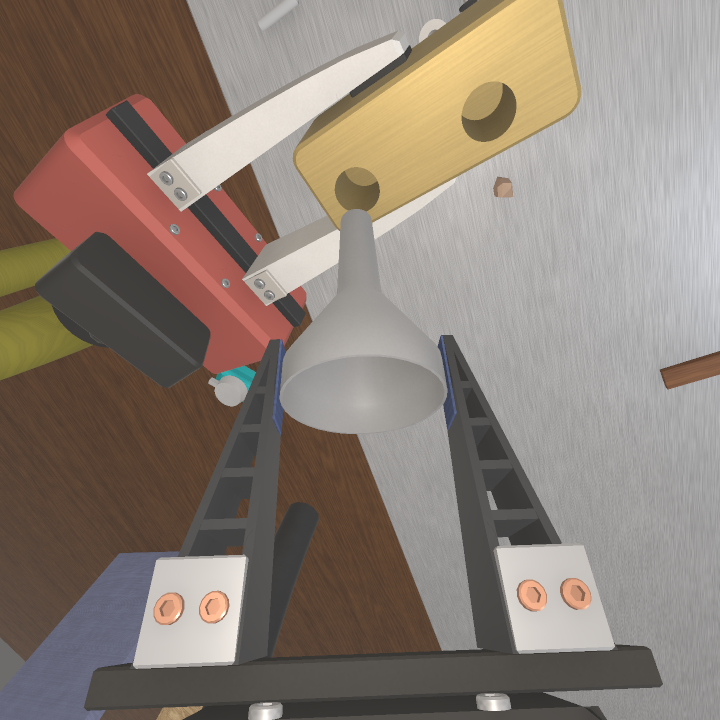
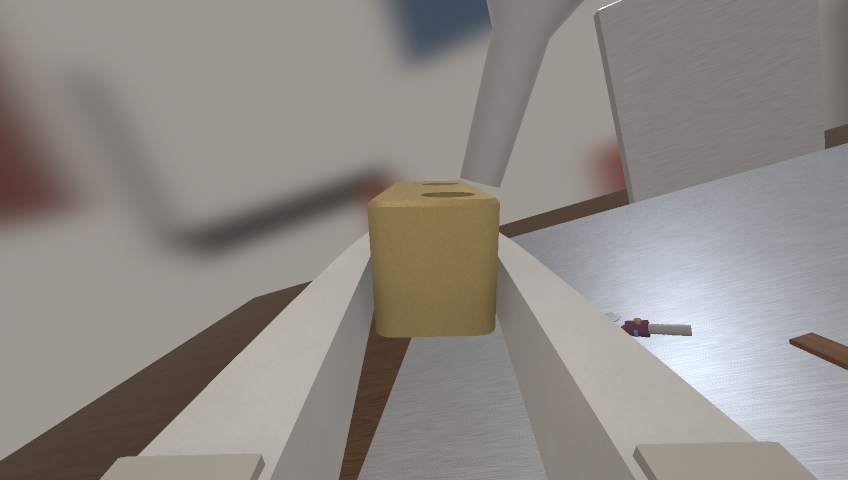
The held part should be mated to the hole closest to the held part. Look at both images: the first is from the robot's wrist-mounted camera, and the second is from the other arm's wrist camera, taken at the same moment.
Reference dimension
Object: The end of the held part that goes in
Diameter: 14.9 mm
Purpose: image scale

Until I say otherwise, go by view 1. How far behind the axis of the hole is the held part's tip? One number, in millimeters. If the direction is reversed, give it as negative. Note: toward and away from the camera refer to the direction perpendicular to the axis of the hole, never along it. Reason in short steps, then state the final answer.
View 1: leading end at (356, 222), hole at (357, 190)
View 2: leading end at (479, 182), hole at (447, 194)
Let g be the gap along the axis, d the offset away from view 1's camera, and s the offset to the right in view 1
s ≈ 2.4 mm
In view 1 it looks 10.7 mm out along the axis: 0.37 g + 0.93 d - 0.02 s = 10.7
In view 2 it looks 3.2 mm out along the axis: 1.0 g - 0.06 d + 0.07 s = 3.2
Solving: g = 3.6 mm, d = 10.1 mm
=> 10.1

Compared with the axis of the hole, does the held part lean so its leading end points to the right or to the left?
left

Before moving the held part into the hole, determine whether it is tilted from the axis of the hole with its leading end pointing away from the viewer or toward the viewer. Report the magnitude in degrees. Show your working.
Leading end at (356, 222)
50 mm back along its center line: (360, 325)
If it were straight, that would be at (338, 298)
The difference has a component of 23.9 px away from the viewer
At about 2.64 px/mm, that's 23.9 / 2.64 = 9.1 mm
Its back end leans asin(9.1 / 50) = 10° that way, so its leading end points toward the viewer
=> toward, 10 degrees
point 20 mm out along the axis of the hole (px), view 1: (351, 214)
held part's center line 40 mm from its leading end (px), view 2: (522, 28)
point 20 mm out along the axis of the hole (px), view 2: (447, 125)
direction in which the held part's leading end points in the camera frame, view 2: [-0.23, 0.94, 0.26]
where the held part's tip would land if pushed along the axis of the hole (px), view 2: (479, 195)
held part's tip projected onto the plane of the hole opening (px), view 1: (357, 218)
